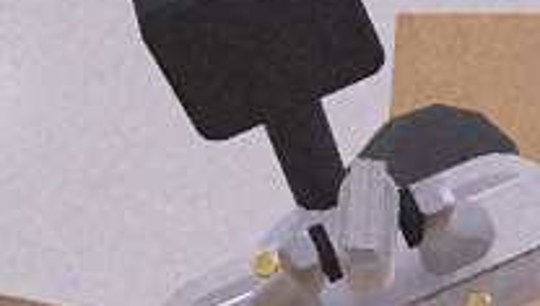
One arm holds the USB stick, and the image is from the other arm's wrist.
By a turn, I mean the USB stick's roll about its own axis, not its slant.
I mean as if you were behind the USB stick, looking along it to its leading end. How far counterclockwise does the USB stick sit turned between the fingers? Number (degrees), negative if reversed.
29.3
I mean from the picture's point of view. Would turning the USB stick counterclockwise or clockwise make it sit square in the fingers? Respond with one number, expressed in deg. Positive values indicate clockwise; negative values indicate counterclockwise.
-29.3
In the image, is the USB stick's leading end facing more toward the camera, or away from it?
Toward
